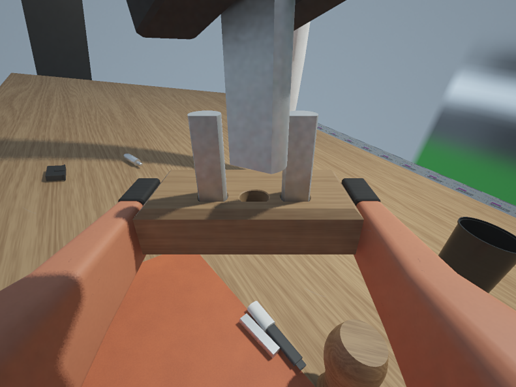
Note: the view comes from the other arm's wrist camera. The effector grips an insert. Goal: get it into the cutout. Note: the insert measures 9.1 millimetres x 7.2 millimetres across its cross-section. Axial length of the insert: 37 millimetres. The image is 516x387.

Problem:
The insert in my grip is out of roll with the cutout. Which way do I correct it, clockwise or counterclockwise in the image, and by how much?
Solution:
Counterclockwise, by 31°.
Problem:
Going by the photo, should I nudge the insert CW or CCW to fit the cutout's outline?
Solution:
Nudge it 31° CCW.
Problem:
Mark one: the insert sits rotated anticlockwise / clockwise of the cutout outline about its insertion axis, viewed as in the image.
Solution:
clockwise
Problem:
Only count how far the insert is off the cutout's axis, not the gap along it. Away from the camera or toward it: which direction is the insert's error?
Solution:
Toward the camera.
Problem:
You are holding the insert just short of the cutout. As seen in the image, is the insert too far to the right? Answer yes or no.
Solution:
Yes
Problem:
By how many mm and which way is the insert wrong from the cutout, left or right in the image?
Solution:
1.0 mm right
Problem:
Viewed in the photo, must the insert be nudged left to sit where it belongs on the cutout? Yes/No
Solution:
Yes
